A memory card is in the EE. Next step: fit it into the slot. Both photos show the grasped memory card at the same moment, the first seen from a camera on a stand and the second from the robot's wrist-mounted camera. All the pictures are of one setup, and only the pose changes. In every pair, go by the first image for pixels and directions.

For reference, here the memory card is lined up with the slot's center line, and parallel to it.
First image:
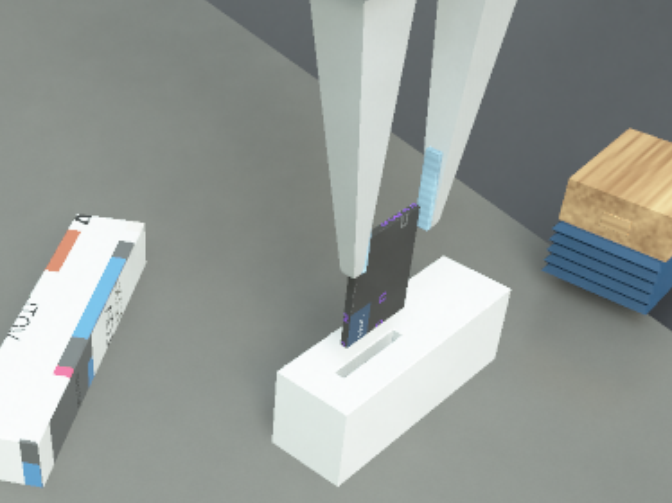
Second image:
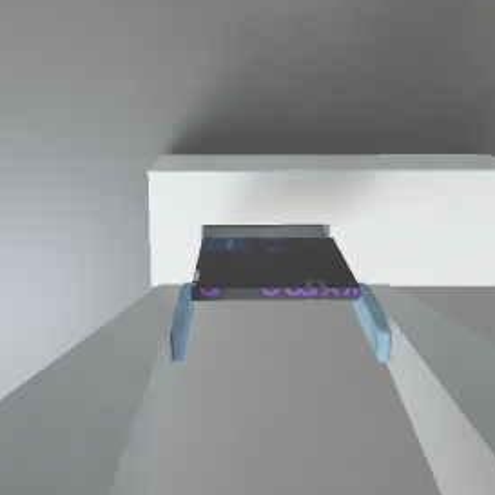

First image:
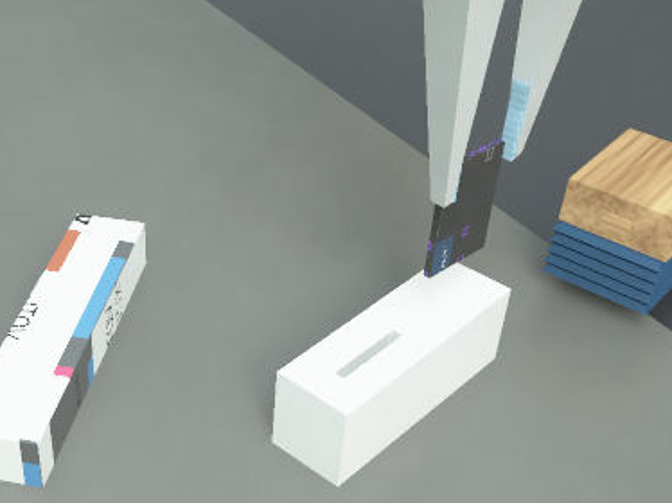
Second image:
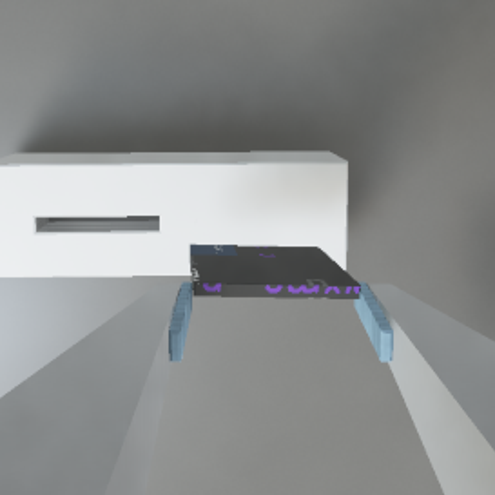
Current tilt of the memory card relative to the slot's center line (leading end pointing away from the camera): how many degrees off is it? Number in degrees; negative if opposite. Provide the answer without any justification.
-4

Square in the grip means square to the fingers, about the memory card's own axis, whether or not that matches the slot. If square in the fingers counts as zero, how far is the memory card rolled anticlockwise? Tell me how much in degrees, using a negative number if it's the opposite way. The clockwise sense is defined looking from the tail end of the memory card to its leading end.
-2

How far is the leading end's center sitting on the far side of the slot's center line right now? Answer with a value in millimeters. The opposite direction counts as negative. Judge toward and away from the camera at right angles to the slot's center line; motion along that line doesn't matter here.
+25

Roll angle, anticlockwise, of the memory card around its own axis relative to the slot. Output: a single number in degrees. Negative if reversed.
-2

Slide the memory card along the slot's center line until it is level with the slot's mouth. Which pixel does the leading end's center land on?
(445, 305)

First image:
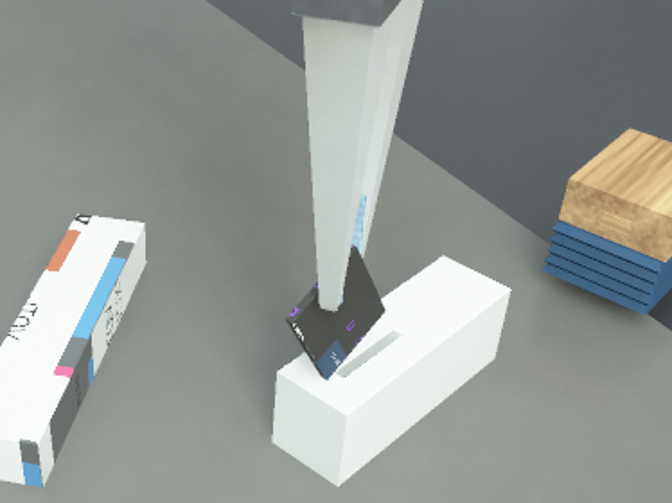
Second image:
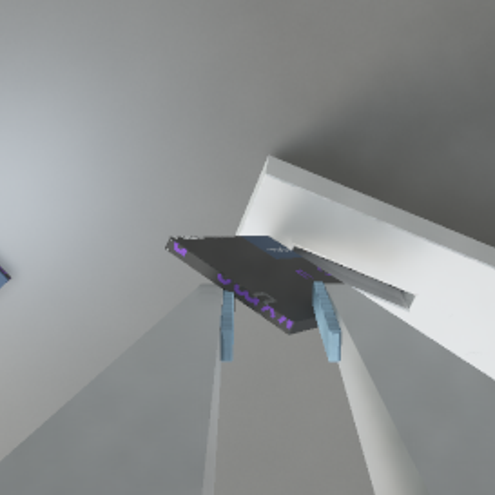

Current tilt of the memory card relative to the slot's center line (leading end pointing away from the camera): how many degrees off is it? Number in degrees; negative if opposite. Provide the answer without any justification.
+25

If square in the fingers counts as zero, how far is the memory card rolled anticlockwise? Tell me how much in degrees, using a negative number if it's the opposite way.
-29

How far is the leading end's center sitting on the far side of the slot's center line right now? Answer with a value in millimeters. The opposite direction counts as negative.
-6

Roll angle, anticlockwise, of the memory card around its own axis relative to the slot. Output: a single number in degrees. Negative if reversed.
-3

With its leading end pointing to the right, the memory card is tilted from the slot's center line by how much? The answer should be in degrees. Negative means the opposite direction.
+17

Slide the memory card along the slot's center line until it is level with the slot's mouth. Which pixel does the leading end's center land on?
(351, 364)

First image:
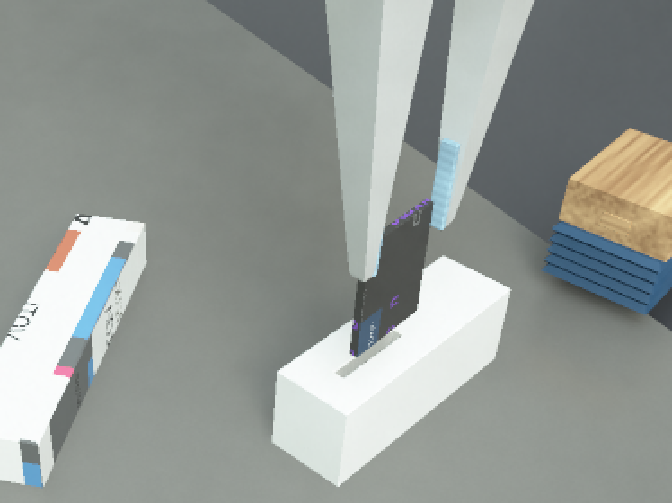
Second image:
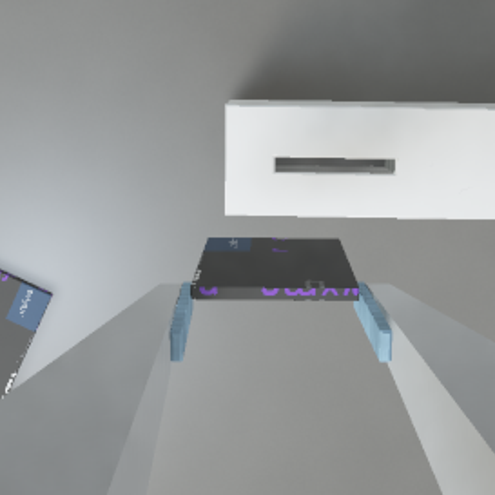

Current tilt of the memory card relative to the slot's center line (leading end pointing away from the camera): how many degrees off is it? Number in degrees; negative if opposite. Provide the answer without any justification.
+1

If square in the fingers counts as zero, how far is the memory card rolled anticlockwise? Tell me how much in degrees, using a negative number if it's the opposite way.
0

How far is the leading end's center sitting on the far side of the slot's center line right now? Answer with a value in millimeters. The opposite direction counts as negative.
-17

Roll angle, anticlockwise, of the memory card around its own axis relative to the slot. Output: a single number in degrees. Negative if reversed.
+1

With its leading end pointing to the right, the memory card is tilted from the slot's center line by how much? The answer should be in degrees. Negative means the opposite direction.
+1

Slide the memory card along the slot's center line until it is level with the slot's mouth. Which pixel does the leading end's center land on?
(374, 397)

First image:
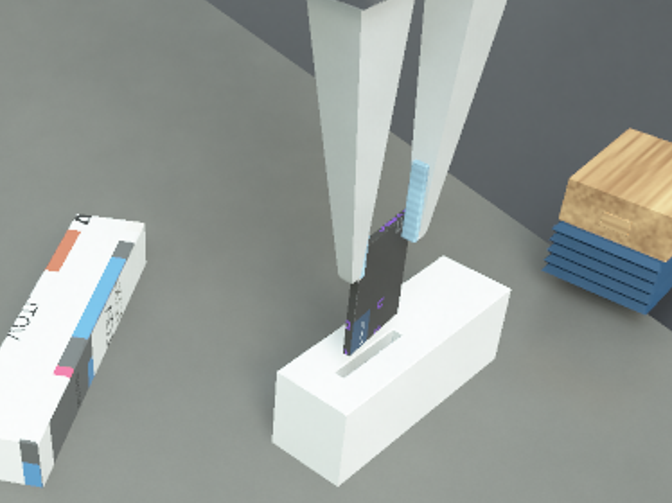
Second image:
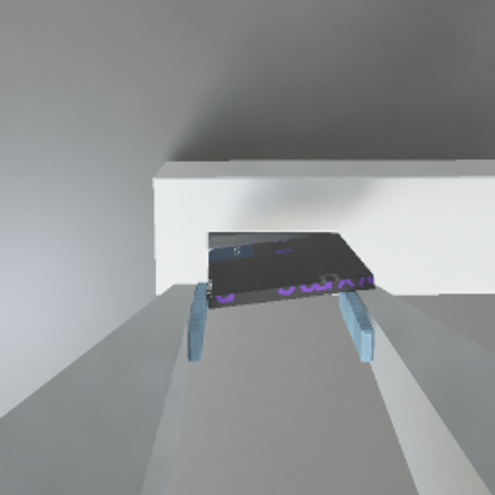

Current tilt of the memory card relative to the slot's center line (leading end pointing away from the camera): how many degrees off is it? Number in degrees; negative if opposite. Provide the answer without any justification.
-2

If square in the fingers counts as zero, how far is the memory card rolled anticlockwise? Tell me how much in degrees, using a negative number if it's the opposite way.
+7

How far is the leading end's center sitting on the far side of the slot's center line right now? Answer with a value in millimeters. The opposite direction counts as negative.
0

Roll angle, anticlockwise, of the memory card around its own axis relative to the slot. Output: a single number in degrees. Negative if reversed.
+7

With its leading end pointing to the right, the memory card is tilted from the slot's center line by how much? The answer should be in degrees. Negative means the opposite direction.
0

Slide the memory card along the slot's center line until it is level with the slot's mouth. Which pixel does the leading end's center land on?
(368, 351)

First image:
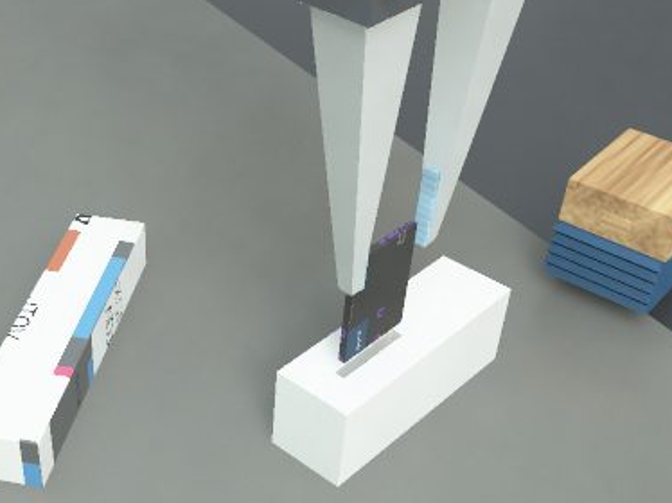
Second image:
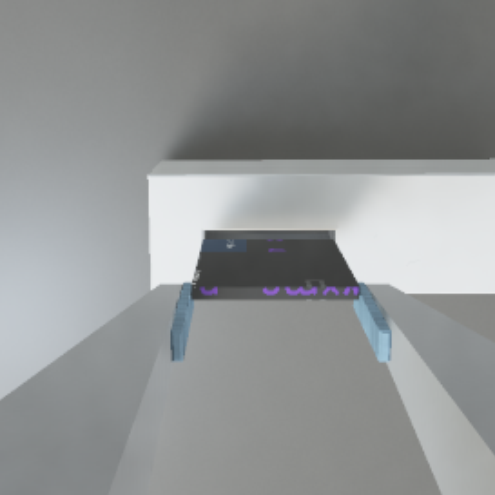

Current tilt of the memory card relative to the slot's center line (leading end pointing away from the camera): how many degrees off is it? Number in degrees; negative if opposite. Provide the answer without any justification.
0

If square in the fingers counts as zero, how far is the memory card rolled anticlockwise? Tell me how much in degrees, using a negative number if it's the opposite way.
0

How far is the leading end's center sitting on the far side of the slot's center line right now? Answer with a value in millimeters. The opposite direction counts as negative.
0

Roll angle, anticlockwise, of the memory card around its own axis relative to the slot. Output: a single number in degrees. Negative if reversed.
0

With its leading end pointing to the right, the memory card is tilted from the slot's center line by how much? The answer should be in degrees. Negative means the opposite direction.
0

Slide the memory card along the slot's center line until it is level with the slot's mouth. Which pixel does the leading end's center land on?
(368, 353)
